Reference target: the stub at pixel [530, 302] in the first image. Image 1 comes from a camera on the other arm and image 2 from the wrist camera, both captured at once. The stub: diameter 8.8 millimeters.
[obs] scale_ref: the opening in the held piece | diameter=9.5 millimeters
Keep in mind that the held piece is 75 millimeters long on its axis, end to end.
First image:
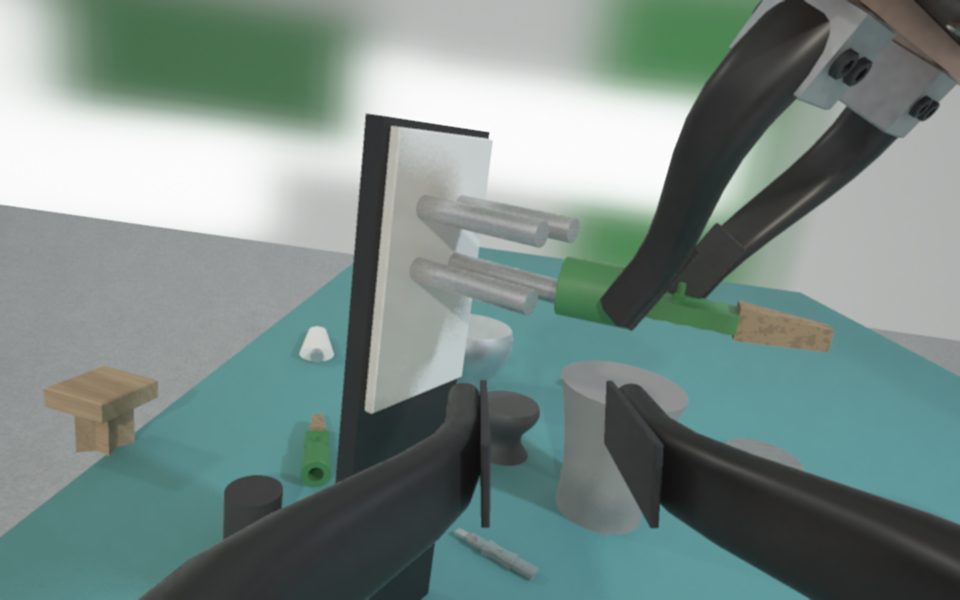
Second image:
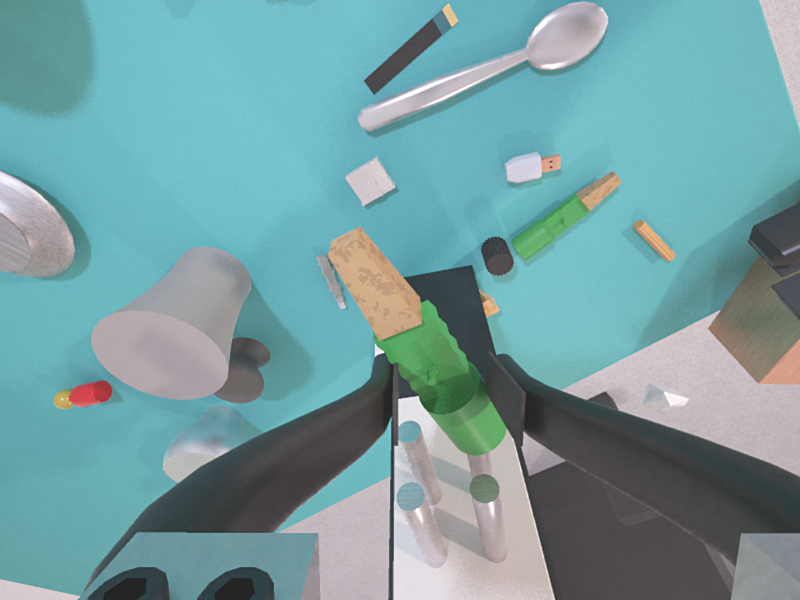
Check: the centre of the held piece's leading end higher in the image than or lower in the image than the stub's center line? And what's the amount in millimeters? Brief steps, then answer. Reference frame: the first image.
Leading end at (561, 285), stub at (530, 302)
Gap along the axis ≈ 10.2 mm
Pushed straight on, it lands at (532, 277)
Its miss has a component of 25.0 px up in the image
Scale that way ≈ 3.13 px/mm
Offset = 25.0 / 3.13 = 8.0 mm
Answer: Higher, 8.0 mm
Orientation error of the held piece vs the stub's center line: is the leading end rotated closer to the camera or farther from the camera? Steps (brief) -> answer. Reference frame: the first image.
If it were straight, the held piece would be seen about 66° from end-on
It's seen about 81° from end-on
Its back end leans 81 - 66 = 15° farther from the camera, so its leading end points closer to the camera
Answer: Closer
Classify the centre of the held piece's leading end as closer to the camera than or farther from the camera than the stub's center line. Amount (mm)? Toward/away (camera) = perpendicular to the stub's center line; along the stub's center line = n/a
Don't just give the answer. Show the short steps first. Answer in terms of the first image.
The first image: leading end at (561, 285), stub at (530, 302)
The second image: leading end at (478, 427), stub at (473, 422)
Let g be the gap along the axis, d the offset away from the first image's camera, and s the offset downward in the first image
s ≈ -8.0 mm
In the first image it looks 7.4 mm out along the axis: 0.89 g + 0.45 d + 0.01 s = 7.4
In the second image it looks 1.4 mm across the axis (right is positive): -0.96 d + 0.26 s = 1.4
Solving: g = 10.2 mm, d = -3.6 mm
Answer: Closer, 3.6 mm
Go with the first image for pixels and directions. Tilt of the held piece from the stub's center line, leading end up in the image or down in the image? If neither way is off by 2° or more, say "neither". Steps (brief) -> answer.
Leading end at (561, 285)
50 mm back along its center line: (732, 319)
If it were straight, that would be at (728, 330)
The difference has a component of 13.6 px up in the image
At about 3.64 px/mm, that's 13.6 / 3.64 = 3.7 mm
Its back end leans asin(3.7 / 50) = 4° that way, so its leading end points down in the image
Answer: Down
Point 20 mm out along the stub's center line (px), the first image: (587, 319)
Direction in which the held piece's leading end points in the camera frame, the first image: [-0.94, -0.20, 0.28]
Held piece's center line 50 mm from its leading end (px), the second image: (401, 320)
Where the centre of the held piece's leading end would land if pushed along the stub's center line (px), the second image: (481, 445)
